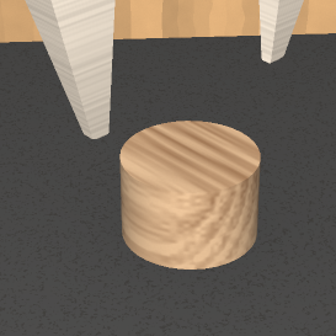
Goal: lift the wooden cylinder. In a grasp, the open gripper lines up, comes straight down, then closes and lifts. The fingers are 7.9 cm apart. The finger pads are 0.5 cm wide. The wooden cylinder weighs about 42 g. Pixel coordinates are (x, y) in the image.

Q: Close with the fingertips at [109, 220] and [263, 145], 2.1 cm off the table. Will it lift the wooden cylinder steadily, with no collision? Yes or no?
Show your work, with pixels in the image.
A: Way in: clear.
The fingers overlap it by 1.2 cm from their tips.
Width at the pads: 5.1 cm
Once gripped, the pads press on it head-on.
Weight: about 42 g
Center of mass: [189, 192], 0.0 cm horizontally from the middle of where it's gripped
The pads can hold that.
Answer: Yes
